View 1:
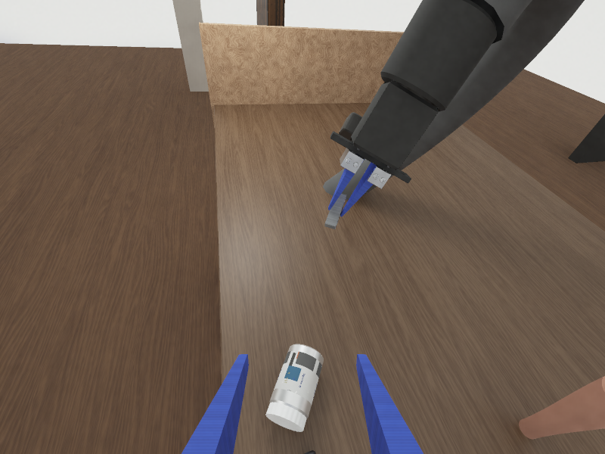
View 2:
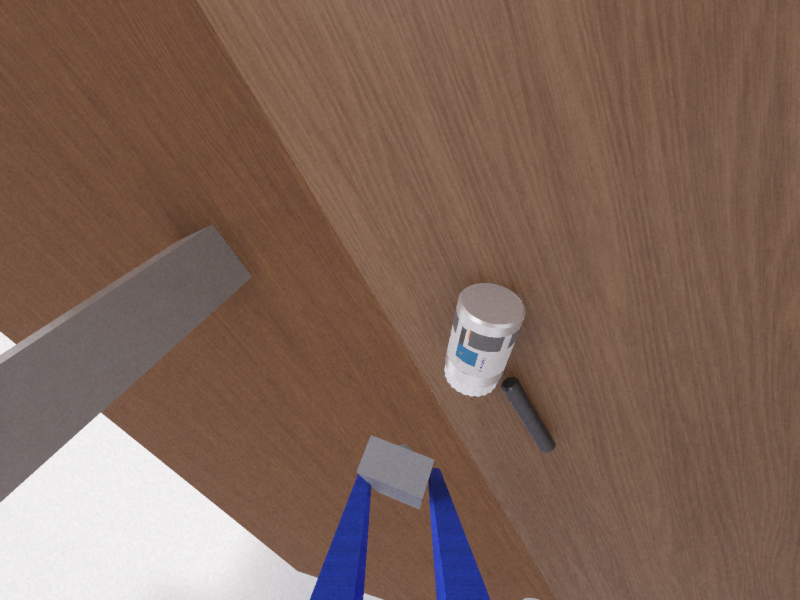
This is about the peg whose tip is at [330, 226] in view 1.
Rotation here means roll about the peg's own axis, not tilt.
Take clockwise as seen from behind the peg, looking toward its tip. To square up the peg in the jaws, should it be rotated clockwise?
no

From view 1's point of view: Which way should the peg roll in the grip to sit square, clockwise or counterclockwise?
clockwise

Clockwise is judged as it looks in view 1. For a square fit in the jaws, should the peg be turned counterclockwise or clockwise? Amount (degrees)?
20.5° clockwise

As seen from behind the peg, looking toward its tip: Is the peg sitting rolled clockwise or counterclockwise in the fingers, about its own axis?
clockwise
